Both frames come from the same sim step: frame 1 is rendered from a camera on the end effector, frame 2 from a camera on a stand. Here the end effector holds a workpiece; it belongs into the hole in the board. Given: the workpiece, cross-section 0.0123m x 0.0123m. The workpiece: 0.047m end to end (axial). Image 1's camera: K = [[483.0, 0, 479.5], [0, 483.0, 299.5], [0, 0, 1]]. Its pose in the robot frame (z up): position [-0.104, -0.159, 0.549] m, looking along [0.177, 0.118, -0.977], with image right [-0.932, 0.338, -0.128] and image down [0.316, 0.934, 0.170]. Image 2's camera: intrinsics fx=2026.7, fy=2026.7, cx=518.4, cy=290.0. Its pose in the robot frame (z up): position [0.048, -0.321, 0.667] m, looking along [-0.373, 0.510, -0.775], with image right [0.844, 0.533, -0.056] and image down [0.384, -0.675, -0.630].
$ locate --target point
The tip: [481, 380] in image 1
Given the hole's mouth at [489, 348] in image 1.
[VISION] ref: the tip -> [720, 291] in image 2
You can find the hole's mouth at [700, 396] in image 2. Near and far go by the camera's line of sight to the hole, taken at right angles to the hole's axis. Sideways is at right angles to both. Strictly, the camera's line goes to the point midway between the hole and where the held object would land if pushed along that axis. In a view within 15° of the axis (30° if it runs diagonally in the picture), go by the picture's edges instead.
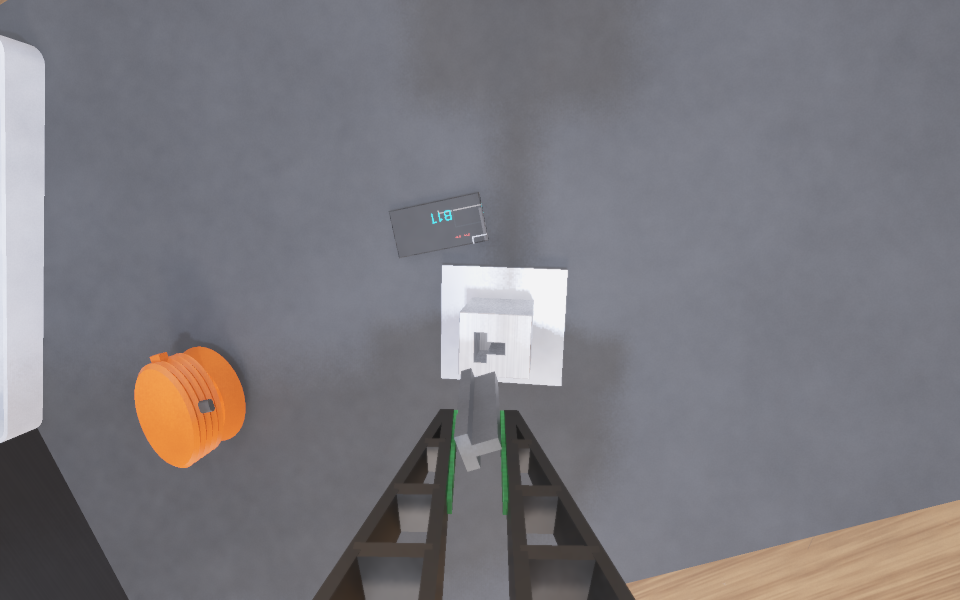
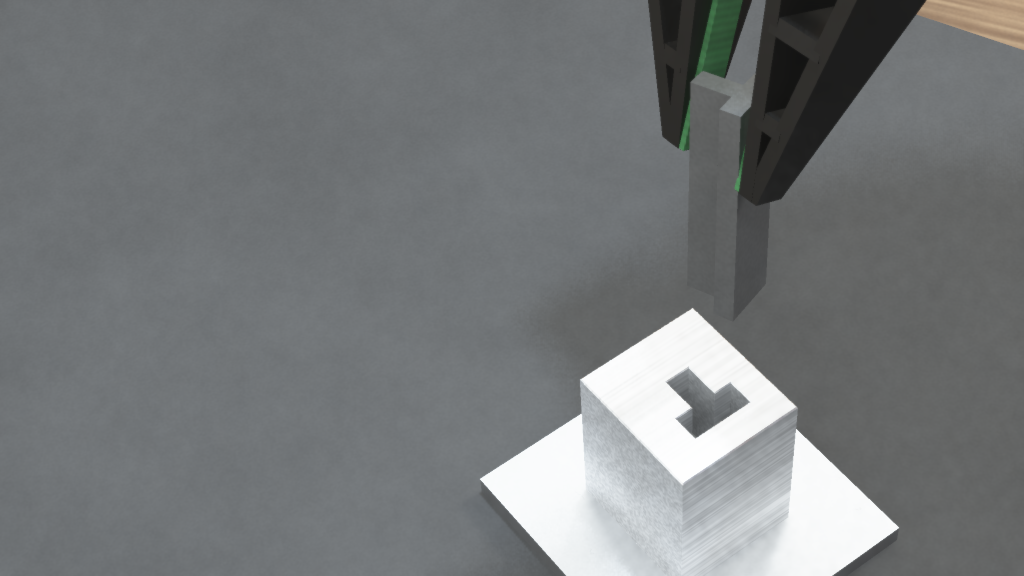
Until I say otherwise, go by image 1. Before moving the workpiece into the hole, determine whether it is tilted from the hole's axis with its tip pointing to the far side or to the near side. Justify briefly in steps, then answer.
If it were straight, the workpiece would be seen about 21° from end-on
It's seen about 25° from end-on
Its rear end leans 25 - 21 = 4° to the far side, so its tip points to the near side
Final answer: Near side
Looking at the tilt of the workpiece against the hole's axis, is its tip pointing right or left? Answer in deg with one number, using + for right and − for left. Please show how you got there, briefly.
Tip at [481, 380]
30 mm back along its center line: [480, 419]
If it were straight, that would be at [469, 410]
The difference has a component of 13.6 px right
At about 3.05 px/mm, that's 13.6 / 3.05 = 4.5 mm
Its rear end leans asin(4.5 / 30) = 9° that way, so its tip points left
Final answer: -9
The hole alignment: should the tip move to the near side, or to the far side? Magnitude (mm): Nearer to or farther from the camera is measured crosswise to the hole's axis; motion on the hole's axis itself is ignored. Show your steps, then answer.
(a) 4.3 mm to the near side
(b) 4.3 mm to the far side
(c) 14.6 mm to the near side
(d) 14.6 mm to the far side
Image 1: tip at [481, 380], hole at [489, 348]
Image 2: tip at [720, 291], hole at [700, 396]
Let g be the gap along the axis, d the offset away from image 1's camera, and s the offset to the right in image 1
s ≈ 1.7 mm
In image 1 it looks 12.6 mm out along the axis: 0.29 g + 0.96 d - 0.01 s = 12.6
In image 2 it looks 19.9 mm out along the axis: 0.59 g + 0.3 d + 0.75 s = 19.9
Solving: g = 29.4 mm, d = 4.3 mm
Final answer: a
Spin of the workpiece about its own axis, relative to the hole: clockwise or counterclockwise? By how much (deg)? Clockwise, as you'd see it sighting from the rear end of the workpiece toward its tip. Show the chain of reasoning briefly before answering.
Across its tip, its midline runs from [466, 384] to [496, 375]
Matched to the hole, that would run from [465, 379] to [497, 380]
So it's rolled about 20° counterclockwise
Final answer: Counterclockwise, 20°
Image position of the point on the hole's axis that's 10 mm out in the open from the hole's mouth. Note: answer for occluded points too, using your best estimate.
[486, 354]
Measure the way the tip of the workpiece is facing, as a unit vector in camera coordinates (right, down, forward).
[0.01, -0.28, 0.96]
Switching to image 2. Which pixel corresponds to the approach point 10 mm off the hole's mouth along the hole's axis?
[700, 366]
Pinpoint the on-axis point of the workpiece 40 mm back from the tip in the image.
[726, 119]
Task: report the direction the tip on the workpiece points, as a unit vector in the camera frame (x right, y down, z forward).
[0.04, 0.75, 0.66]
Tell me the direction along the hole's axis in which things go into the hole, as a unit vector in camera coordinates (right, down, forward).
[0.06, 0.63, 0.77]
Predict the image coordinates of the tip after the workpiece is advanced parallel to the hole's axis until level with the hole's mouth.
[717, 384]
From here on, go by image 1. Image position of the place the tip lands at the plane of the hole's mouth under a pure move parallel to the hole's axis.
[489, 358]
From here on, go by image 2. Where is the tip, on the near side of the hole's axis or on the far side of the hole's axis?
Far side
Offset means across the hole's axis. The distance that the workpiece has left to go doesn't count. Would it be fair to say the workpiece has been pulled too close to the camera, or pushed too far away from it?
pushed
